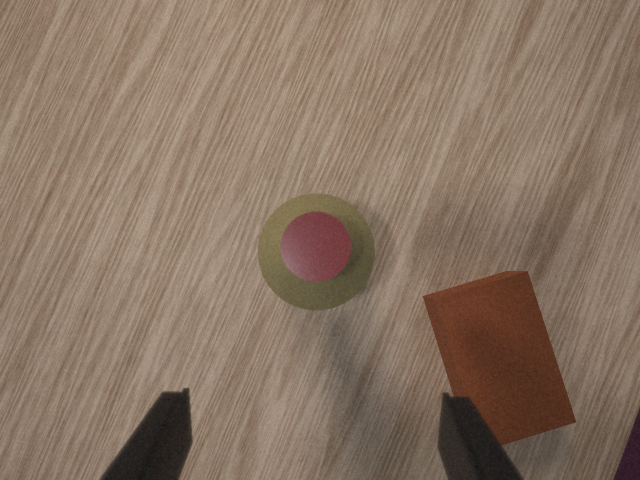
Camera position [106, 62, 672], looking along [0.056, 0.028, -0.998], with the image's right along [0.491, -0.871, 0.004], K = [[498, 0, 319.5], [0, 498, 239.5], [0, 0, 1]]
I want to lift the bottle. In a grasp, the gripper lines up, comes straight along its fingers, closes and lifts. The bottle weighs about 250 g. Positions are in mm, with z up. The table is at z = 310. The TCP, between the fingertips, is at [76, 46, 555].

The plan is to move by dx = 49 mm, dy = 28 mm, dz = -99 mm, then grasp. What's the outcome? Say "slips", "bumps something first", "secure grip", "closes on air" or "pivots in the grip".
secure grip

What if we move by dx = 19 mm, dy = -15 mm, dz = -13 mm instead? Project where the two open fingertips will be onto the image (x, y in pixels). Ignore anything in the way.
[291, 365] and [512, 369]

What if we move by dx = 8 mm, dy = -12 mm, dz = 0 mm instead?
[252, 409] and [500, 414]

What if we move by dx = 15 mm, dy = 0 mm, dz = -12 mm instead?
[233, 347] and [456, 351]

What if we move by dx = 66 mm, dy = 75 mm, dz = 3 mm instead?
[54, 8] and [297, 13]
